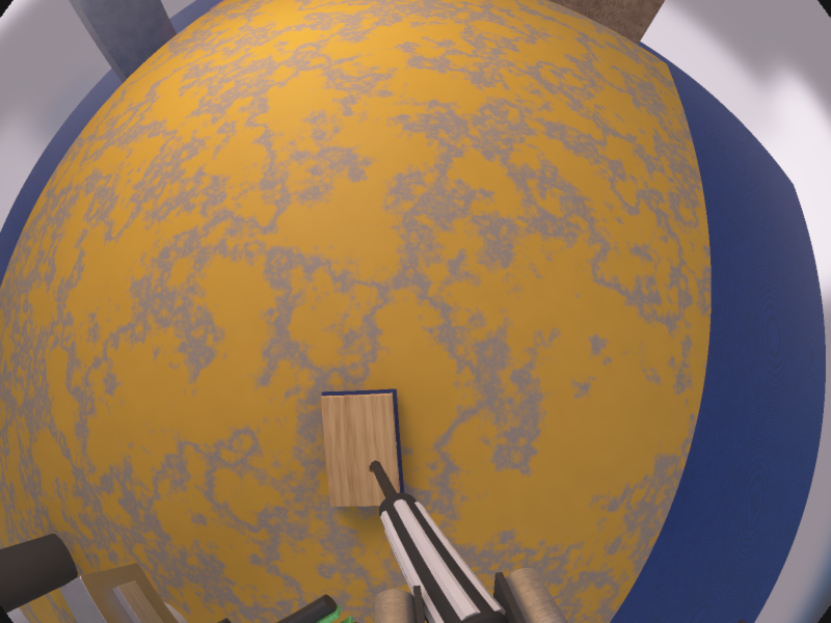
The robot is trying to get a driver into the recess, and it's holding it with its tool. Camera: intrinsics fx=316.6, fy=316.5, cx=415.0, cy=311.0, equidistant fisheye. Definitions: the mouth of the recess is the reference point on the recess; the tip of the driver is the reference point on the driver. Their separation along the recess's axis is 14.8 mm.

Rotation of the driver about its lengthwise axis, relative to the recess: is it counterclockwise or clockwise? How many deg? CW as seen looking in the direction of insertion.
Can't tell exactly from this view: probably between 16° clockwise and 13° counterclockwise. A closer look or another angle would help.

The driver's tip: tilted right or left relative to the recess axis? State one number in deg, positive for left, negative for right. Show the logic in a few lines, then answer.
Tip at [375, 464]
50 mm back along its center line: [398, 509]
If it were straight, that would be at [366, 494]
The difference has a component of 31.2 px right
At about 2.61 px/mm, that's 31.2 / 2.61 = 12.0 mm
Its tail end leans asin(12.0 / 50) = 14° that way, so its tip points left
Answer: 14

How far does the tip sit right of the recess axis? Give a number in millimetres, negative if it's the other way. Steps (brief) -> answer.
Tip at [375, 464], recess at [373, 468]
Gap along the axis ≈ 14.8 mm
Pushed straight in, it lands at [377, 458]
Its miss has a component of 3.7 px right
Scale that way ≈ 1.73 px/mm
Offset = 3.7 / 1.73 = 2.1 mm
Answer: 2.1

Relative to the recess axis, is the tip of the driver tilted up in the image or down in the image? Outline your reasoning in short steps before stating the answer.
Tip at [375, 464]
50 mm back along its center line: [398, 509]
If it were straight, that would be at [366, 494]
The difference has a component of 15.8 px down in the image
At about 2.3 px/mm, that's 15.8 / 2.3 = 6.9 mm
Its tail end leans asin(6.9 / 50) = 8° that way, so its tip points up in the image
Answer: Up

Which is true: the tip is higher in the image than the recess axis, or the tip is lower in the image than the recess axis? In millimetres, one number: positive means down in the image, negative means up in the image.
-6.5

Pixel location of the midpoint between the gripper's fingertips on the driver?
[458, 603]

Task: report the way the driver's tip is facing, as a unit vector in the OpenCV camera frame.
[-0.29, 0.09, 0.95]

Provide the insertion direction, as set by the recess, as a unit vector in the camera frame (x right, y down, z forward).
[-0.06, 0.24, 0.97]
